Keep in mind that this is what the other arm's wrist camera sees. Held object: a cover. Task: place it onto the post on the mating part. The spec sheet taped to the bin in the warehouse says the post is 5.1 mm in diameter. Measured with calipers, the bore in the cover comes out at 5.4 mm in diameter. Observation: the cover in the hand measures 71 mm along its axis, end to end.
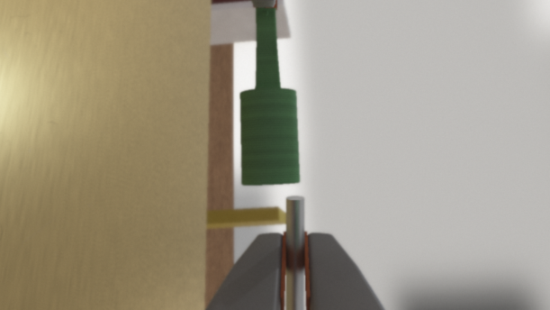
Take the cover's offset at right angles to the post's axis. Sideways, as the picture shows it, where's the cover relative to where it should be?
Too far left
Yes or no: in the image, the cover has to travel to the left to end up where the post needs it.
No
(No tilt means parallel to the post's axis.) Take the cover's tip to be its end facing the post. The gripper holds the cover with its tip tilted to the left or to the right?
The tip is tilted to the right.
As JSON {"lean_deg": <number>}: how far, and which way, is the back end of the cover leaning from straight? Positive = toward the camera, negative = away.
{"lean_deg": -10}
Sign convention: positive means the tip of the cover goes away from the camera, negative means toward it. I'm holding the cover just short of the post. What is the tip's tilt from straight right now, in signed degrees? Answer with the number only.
-10
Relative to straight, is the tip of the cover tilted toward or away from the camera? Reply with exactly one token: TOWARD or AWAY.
TOWARD
